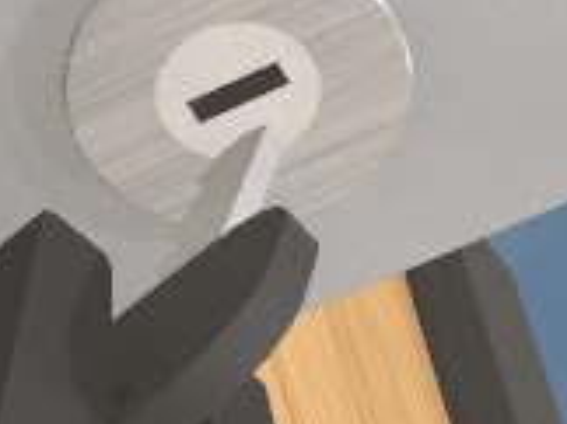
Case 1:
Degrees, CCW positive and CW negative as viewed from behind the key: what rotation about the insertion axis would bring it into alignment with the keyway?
-16°
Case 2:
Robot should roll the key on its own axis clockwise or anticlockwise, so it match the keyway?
clockwise
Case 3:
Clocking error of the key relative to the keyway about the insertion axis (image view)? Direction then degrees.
CCW 16 deg
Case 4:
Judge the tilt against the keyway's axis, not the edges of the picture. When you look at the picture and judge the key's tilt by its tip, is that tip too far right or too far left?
The tip is too far right.
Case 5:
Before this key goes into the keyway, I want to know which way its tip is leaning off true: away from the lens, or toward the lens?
Away from the lens
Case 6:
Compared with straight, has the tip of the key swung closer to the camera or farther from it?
farther
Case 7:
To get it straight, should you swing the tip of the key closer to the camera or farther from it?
closer
